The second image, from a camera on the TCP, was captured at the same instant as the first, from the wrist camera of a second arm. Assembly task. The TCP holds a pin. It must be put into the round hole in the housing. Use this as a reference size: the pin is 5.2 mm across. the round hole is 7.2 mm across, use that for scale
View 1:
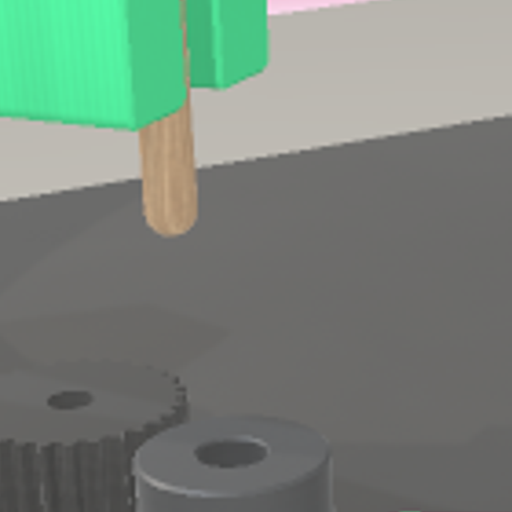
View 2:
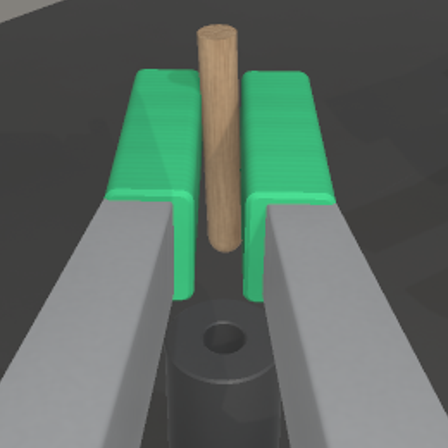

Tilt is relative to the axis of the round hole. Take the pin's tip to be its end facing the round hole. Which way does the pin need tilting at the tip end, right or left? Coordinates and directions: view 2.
Left
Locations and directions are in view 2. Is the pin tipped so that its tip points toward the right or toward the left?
Its tip points toward the right.
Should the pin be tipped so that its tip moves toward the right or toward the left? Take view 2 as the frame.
Its tip should move toward the left.
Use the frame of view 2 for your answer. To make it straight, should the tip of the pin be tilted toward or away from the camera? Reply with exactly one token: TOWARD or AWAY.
TOWARD
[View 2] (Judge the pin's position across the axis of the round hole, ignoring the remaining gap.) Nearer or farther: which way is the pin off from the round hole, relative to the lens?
Nearer
